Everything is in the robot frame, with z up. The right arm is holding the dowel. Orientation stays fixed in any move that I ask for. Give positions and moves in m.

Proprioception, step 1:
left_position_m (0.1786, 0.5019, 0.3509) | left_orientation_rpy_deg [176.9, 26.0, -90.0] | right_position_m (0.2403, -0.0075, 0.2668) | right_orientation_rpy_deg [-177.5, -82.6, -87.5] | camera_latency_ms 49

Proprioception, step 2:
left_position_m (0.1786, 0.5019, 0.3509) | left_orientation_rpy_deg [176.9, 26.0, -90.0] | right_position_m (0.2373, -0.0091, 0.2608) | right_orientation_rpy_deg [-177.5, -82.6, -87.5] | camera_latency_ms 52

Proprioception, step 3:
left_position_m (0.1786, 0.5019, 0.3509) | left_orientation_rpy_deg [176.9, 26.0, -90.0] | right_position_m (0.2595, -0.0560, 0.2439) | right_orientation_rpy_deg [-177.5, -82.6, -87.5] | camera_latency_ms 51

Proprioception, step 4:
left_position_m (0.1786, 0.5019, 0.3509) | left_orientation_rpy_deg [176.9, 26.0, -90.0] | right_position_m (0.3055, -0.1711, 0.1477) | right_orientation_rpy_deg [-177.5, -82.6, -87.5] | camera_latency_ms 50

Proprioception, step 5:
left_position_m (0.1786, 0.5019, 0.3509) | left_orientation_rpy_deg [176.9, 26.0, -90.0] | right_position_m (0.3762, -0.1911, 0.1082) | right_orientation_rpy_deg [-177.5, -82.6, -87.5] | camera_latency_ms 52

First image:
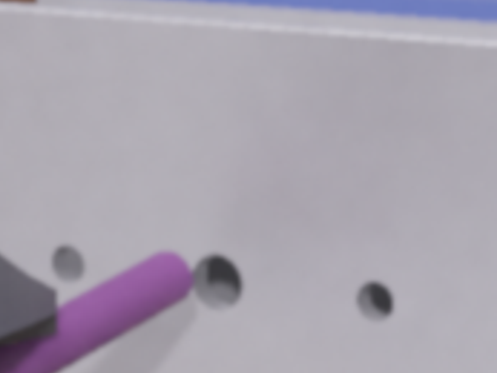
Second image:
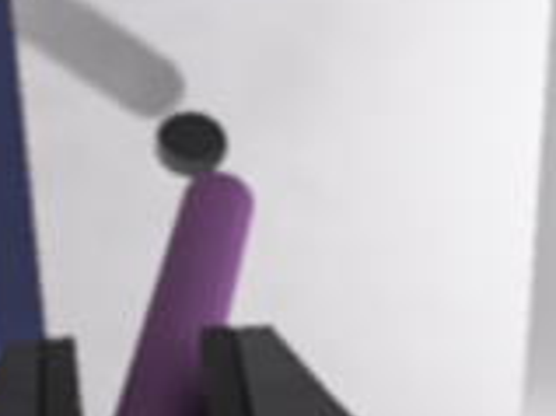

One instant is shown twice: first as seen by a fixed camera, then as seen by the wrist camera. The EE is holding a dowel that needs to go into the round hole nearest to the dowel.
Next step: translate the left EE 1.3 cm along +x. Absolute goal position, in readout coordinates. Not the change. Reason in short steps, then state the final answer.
Now at (0.1786, 0.5019, 0.3509)
Move by (0.0130, 0.0000, 0.0000)
x: 0.1786 + 0.0130 = 0.1916
y: 0.5019 + 0.0000 = 0.5019
z: 0.3509 + 0.0000 = 0.3509
Answer: (0.1916, 0.5019, 0.3509)
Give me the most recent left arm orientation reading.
[176.9, 26.0, -90.0]
